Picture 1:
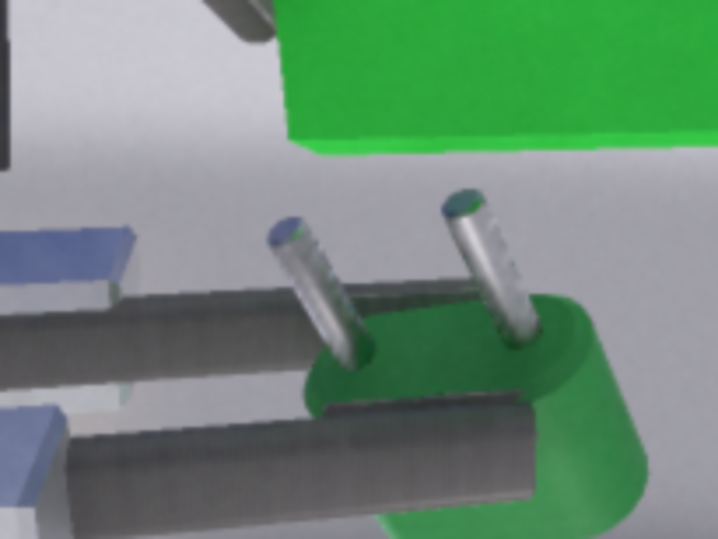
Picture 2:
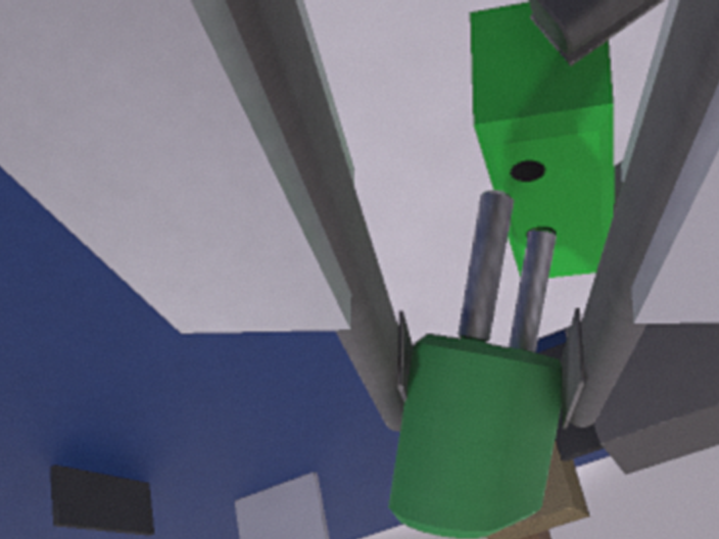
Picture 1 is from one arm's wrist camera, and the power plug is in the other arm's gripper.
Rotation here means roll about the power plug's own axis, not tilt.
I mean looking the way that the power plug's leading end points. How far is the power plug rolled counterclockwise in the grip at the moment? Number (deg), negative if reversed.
23
